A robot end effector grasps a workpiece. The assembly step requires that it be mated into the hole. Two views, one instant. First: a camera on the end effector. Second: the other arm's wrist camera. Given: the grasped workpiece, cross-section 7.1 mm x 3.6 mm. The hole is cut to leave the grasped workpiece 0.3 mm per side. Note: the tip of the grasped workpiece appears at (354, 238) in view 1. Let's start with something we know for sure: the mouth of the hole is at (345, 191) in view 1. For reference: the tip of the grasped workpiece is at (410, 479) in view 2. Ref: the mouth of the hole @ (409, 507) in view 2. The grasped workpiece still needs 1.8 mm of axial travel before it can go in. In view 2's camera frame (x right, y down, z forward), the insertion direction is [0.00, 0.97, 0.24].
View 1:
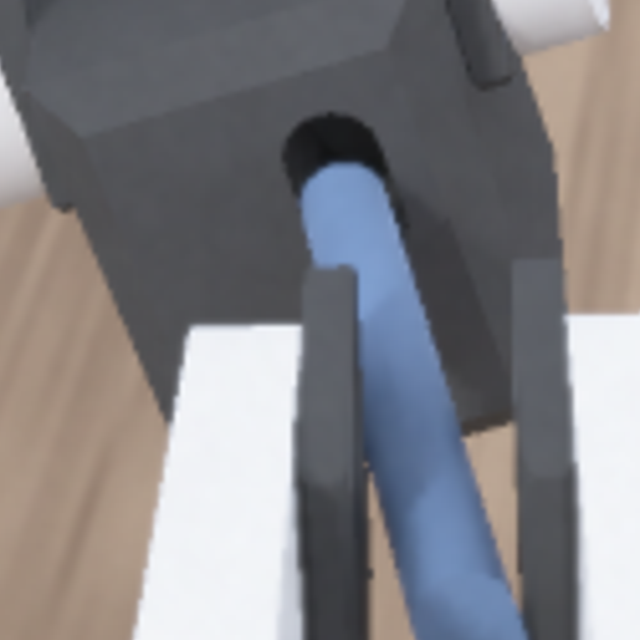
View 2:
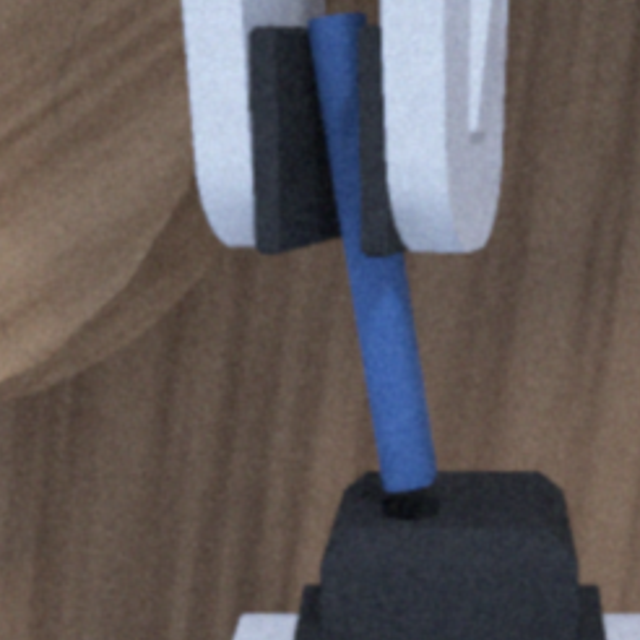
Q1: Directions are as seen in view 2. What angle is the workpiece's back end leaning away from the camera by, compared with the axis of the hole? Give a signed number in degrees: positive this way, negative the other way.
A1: 1
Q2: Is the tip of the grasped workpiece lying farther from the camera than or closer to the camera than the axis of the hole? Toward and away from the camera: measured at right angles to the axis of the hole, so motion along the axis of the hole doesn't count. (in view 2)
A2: Farther
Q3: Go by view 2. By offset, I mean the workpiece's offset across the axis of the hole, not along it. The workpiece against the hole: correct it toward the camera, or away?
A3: toward the camera
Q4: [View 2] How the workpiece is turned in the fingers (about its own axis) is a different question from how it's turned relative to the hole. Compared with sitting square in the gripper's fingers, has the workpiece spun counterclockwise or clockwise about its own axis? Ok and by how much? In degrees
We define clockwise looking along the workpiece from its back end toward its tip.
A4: 13° counterclockwise
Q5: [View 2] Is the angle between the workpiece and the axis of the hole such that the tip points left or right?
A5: Right
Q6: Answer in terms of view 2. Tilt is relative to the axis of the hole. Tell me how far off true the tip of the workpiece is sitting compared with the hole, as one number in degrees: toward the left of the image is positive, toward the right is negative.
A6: -8°
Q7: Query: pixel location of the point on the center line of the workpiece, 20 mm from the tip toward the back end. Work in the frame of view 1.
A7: (423, 475)
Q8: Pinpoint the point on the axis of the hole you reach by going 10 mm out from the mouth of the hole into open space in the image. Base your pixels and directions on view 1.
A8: (341, 308)
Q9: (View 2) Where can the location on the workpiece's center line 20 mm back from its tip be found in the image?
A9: (366, 201)
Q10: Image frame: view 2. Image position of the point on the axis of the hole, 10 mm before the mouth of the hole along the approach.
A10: (408, 369)
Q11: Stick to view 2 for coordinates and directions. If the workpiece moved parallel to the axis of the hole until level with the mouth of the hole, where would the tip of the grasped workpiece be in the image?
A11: (411, 503)
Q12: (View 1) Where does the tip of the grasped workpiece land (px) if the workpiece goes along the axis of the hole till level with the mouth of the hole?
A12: (354, 218)
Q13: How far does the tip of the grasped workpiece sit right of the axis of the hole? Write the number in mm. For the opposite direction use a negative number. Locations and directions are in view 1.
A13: 0.4
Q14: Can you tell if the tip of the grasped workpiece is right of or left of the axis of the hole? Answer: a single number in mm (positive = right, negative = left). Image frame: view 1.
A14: 0.4
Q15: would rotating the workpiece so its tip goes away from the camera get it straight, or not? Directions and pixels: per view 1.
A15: no
